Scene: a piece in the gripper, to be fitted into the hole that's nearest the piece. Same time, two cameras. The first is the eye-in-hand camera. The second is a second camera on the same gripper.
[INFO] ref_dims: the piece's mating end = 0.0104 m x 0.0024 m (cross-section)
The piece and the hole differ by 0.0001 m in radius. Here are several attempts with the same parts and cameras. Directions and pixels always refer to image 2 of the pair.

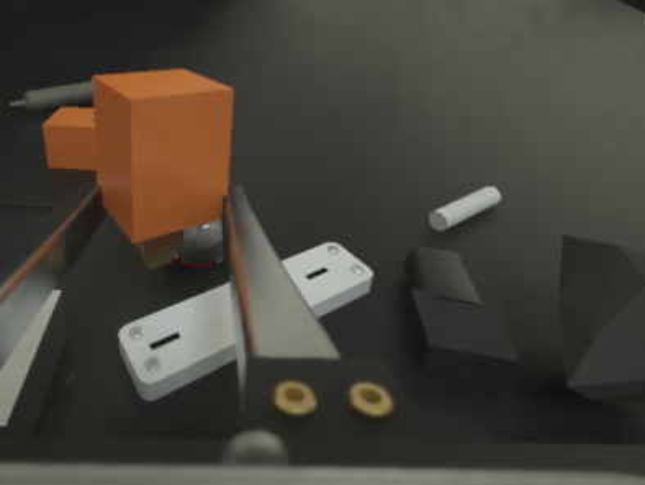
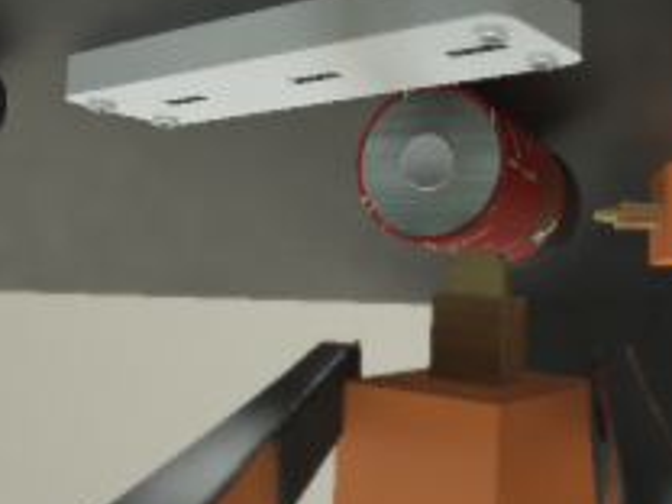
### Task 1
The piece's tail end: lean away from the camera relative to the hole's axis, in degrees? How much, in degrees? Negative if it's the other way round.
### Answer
6
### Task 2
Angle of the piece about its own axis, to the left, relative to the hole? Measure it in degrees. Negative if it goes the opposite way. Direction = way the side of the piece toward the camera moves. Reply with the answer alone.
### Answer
1
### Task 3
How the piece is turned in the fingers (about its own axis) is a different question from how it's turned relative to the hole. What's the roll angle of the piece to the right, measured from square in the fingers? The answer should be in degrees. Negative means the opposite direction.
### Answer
-31

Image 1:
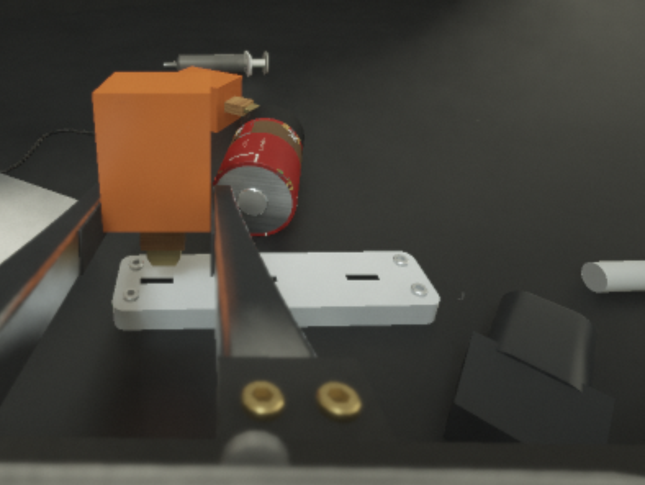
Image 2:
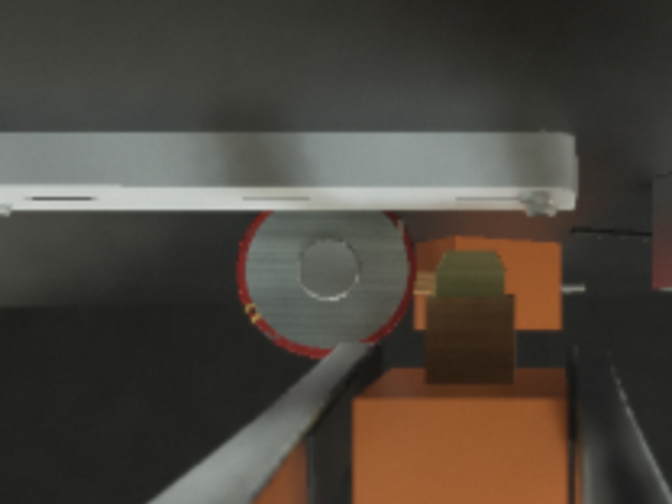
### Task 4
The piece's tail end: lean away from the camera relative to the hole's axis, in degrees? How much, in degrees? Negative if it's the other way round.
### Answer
6
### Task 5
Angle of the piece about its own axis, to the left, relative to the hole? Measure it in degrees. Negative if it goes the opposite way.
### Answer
-2
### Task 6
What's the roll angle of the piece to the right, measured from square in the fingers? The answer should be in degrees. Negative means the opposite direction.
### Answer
0
